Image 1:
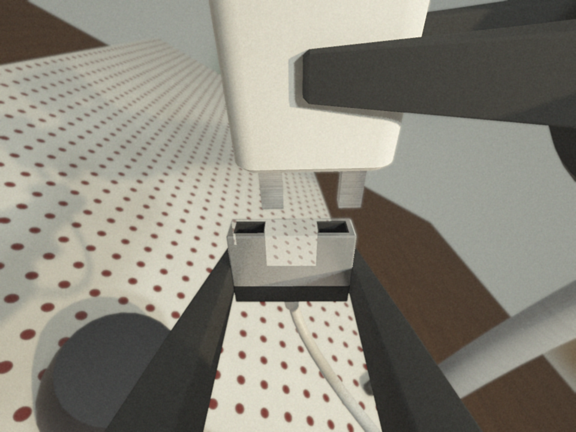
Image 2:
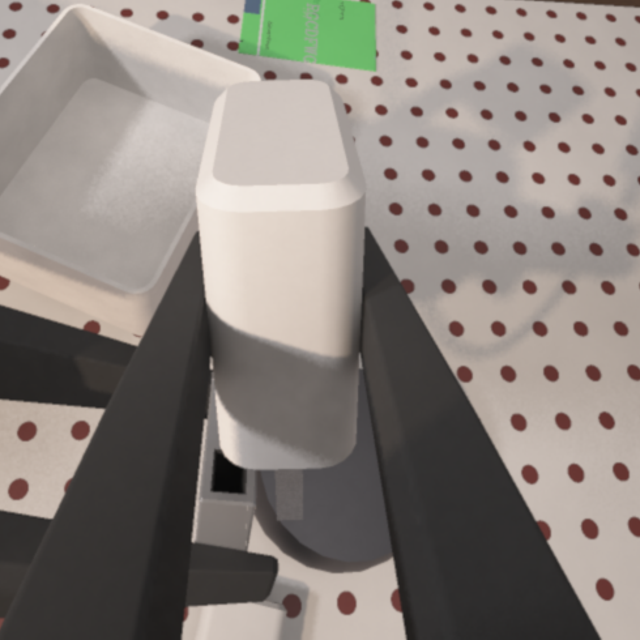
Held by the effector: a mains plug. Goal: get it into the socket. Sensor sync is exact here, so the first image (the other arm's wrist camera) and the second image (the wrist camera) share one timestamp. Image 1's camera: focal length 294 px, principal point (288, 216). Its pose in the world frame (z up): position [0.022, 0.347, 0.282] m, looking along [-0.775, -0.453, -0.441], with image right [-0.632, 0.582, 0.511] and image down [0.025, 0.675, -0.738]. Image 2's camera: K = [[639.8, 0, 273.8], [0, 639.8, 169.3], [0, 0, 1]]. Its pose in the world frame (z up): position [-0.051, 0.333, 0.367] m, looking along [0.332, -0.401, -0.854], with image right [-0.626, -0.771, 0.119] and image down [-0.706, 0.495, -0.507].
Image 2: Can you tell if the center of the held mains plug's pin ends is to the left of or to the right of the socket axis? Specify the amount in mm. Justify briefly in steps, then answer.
Tip at (288, 444), socket at (233, 417)
Gap along the axis ≈ 1.1 mm
Pushed straight in, it lands at (287, 448)
Its miss has a component of 58.4 px to the right
Scale that way ≈ 5.68 px/mm
Offset = 58.4 / 5.68 = 10.3 mm
=> 10.3 mm right

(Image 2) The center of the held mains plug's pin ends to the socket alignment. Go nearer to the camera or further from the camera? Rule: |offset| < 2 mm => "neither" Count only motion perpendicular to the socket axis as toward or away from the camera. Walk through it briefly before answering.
Image 2: tip at (288, 444), socket at (233, 417)
Image 1: tip at (310, 205), socket at (291, 226)
Let g be the gap along the axis, d the offset away from image 2's camera, and s the offset to the right in image 2
s ≈ 10.3 mm
In image 2 it looks -3.2 mm out along the axis: 0.66 g + 0.75 d - 0.05 s = -3.2
In image 1 it looks 5.8 mm across the axis (right is positive): -0.99 d + 0.12 s = 5.8
Solving: g = 1.2 mm, d = -4.6 mm
=> further

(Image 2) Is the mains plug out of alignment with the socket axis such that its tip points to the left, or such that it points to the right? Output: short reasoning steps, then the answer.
Tip at (288, 444)
50 mm back along its center line: (280, 189)
If it were straight, that would be at (337, 194)
The difference has a component of 56.9 px to the left
At about 7.34 px/mm, that's 56.9 / 7.34 = 7.8 mm
Its back end leans asin(7.8 / 50) = 9° that way, so its tip points to the right
=> right
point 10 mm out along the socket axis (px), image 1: (290, 193)
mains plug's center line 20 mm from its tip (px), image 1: (312, 142)
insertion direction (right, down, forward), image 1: [0.01, 0.85, 0.52]
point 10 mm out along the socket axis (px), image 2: (238, 376)
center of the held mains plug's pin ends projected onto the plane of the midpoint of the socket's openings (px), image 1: (310, 208)

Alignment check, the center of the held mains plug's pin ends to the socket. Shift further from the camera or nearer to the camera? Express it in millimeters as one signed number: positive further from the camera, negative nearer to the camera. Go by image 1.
-9.9
